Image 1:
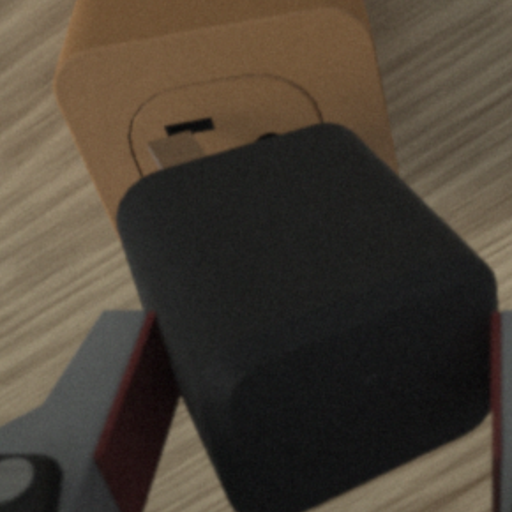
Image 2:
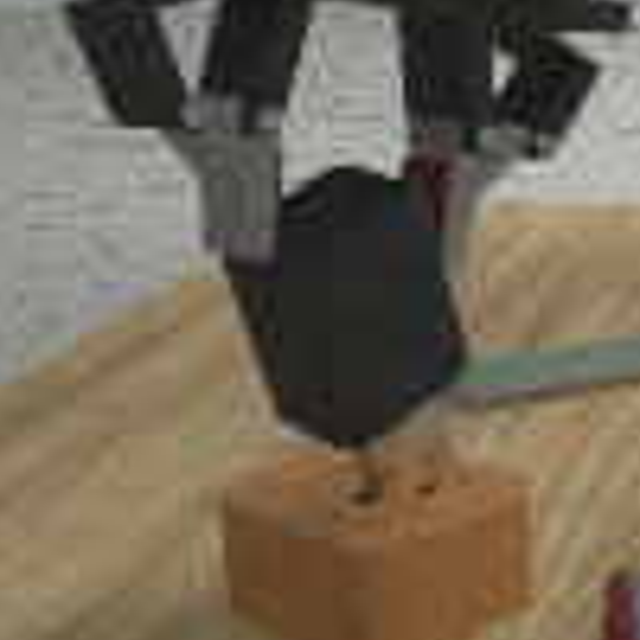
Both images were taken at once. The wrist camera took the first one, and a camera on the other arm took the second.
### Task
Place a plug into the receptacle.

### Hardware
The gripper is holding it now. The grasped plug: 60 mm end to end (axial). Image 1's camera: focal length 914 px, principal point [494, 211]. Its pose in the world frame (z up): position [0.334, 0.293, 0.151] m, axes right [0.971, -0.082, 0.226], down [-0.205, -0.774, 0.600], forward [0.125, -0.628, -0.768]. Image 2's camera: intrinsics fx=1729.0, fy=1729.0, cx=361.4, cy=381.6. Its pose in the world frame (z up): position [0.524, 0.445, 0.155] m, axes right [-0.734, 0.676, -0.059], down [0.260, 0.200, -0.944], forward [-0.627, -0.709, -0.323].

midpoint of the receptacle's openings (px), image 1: [234, 154]
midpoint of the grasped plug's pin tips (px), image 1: [211, 166]
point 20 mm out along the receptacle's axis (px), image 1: [235, 233]
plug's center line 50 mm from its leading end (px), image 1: [340, 351]
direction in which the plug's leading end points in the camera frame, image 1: [-0.52, -0.47, 0.72]
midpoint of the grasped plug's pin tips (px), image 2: [400, 471]
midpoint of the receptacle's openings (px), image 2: [387, 488]
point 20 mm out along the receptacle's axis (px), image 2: [381, 392]
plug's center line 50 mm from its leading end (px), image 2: [332, 257]
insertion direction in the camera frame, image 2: [0.06, 0.94, 0.32]
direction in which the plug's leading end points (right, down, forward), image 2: [0.26, 0.80, 0.54]
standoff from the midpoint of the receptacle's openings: 2.6 mm
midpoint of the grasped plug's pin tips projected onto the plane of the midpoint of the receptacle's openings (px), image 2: [401, 483]
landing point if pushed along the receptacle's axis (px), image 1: [211, 156]

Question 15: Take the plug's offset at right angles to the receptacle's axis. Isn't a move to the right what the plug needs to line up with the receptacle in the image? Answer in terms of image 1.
Yes

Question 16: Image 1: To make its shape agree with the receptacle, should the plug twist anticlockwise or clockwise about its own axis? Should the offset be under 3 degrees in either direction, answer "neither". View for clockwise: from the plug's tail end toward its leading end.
anticlockwise

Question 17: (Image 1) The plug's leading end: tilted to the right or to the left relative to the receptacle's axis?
left

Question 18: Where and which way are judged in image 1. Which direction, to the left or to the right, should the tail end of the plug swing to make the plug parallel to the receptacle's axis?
left

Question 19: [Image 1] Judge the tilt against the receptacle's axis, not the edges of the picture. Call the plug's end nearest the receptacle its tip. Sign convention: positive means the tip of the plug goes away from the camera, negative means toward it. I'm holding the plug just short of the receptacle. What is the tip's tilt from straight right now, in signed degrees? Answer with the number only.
7.8

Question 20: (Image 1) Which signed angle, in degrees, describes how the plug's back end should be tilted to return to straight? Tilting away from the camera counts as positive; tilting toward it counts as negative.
+7.8°

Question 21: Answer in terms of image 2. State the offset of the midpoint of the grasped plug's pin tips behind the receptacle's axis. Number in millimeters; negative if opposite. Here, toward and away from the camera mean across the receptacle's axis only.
2.0

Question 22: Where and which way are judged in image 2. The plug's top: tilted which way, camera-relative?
Toward the camera.

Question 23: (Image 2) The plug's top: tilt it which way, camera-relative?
Away from the camera.
